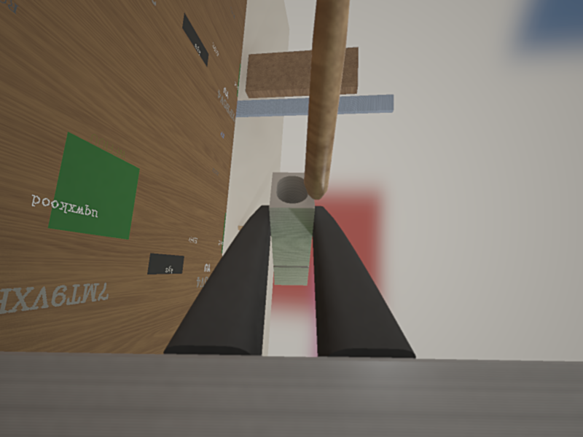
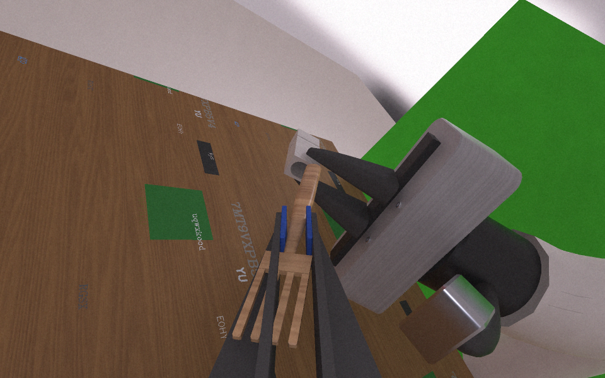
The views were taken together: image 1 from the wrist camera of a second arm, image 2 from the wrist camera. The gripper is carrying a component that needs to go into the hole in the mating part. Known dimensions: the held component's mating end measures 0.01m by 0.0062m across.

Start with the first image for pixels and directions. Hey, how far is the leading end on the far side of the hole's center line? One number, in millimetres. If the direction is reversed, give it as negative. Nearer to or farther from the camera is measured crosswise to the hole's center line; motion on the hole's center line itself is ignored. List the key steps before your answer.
The first image: leading end at [314, 195], hole at [292, 189]
The second image: leading end at [314, 166], hole at [301, 170]
Let g be the gap along the axis, d the offset away from the first image's camera, and s the offset to the right in the first image
s ≈ 8.1 mm
In the first image it looks -2.0 mm out along the axis: 0.75 g + 0.66 d - 0.03 s = -2.0
In the second image it looks 8.0 mm across the axis (right is positive): -0.89 d + 0.46 s = 8.0
Solving: g = 1.9 mm, d = -4.8 mm
Answer: -4.8

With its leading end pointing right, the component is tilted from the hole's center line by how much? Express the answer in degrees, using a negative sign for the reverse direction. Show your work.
Leading end at [314, 195]
30 mm back along its center line: [322, 108]
If it were straight, that would be at [322, 113]
The difference has a component of 0.5 px right
At about 3.62 px/mm, that's 0.5 / 3.62 = 0.1 mm
Its tail end leans asin(0.1 / 30) = 0° that way
Answer: 0

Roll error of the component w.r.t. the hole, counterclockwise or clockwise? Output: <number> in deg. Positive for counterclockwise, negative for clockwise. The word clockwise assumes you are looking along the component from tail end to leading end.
28

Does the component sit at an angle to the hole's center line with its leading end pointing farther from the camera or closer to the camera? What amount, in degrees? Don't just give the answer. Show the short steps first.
Leading end at [314, 195]
30 mm back along its center line: [322, 108]
If it were straight, that would be at [322, 113]
The difference has a component of 6.3 px farther from the camera
At about 1.69 px/mm, that's 6.3 / 1.69 = 3.7 mm
Its tail end leans asin(3.7 / 30) = 7° that way, so its leading end points closer to the camera
Answer: 7° closer
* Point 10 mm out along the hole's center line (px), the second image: [300, 177]
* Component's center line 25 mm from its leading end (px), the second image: [309, 182]
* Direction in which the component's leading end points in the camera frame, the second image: [0.14, -0.43, 0.89]
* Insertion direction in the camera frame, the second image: [0.04, -0.50, 0.87]
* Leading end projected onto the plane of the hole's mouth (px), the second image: [314, 165]
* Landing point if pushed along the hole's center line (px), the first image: [314, 198]

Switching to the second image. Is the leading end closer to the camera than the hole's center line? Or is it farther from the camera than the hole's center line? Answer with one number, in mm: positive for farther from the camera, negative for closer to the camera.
-4.7

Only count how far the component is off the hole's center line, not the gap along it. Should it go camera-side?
No.
